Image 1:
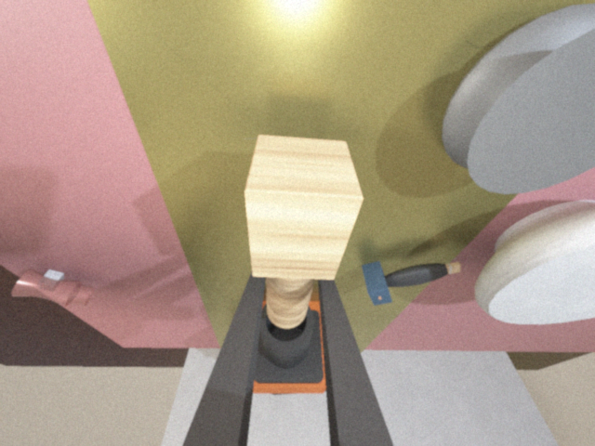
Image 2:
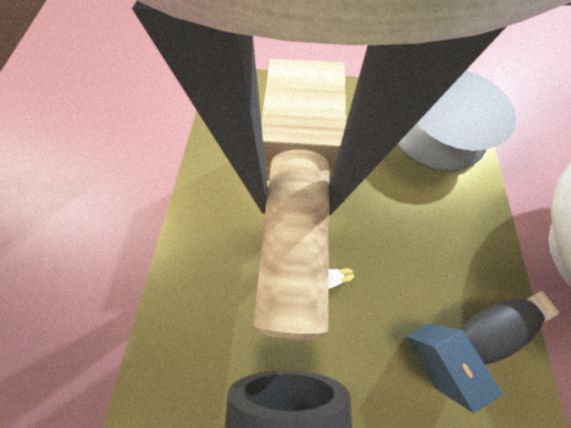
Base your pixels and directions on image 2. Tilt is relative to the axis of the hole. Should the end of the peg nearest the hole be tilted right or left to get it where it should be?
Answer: right
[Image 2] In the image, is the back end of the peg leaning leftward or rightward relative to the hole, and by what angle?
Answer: Rightward, 3°
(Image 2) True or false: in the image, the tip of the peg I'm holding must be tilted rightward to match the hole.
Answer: True
